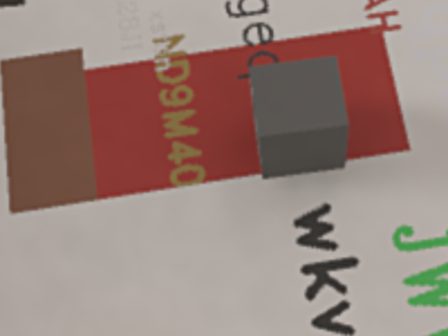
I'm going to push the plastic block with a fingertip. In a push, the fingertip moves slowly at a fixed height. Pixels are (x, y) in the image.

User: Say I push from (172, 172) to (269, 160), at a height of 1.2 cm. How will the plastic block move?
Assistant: It slides, and turns counterclockwise by about 10° (seen from above).
